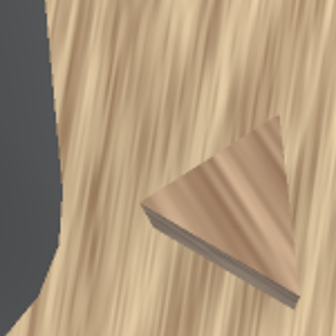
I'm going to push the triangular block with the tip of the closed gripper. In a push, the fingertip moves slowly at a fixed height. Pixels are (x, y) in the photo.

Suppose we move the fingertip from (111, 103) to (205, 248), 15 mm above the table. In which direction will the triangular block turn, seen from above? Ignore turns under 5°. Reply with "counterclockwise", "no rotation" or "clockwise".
counterclockwise
